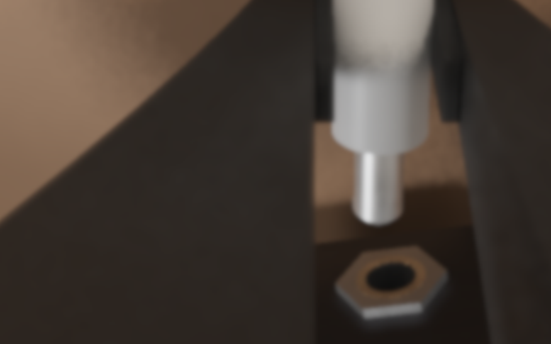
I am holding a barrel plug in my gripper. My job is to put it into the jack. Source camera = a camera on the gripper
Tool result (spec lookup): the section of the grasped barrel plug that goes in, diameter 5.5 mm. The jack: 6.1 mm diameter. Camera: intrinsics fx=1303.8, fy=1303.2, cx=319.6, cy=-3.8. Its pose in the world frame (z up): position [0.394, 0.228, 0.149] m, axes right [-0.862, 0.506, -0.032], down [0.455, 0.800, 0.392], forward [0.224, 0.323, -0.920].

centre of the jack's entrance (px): [390, 276]
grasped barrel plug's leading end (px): [377, 214]
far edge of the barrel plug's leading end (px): [376, 205]
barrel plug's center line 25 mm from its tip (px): [382, 14]
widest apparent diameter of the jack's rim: 52 px
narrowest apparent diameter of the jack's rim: 30 px
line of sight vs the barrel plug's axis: 56.4 degrees
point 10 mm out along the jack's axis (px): [378, 204]
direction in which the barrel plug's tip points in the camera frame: [0.00, 0.91, 0.41]
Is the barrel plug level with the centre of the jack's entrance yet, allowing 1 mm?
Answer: no
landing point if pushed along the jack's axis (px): [390, 289]
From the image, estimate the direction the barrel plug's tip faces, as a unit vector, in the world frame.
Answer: [0.51, 0.86, -0.02]
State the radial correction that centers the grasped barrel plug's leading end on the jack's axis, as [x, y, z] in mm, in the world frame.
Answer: [-0.1, 0.0, -2.4]
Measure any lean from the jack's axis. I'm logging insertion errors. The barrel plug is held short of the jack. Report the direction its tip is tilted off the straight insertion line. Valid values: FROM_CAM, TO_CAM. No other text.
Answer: FROM_CAM
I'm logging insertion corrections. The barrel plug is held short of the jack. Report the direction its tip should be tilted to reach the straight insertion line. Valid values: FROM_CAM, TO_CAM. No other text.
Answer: TO_CAM
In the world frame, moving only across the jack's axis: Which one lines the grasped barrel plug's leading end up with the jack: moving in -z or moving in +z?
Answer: -z
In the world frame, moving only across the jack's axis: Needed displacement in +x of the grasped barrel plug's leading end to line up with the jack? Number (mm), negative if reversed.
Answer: 0
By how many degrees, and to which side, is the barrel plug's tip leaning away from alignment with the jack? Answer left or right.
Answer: 9.2 degrees, left
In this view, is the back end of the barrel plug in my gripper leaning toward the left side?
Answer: No
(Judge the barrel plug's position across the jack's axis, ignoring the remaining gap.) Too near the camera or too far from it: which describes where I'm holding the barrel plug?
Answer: Too near the camera.
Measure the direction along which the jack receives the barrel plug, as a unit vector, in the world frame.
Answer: [0.36, 0.93, 0.00]
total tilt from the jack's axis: 9.4 degrees
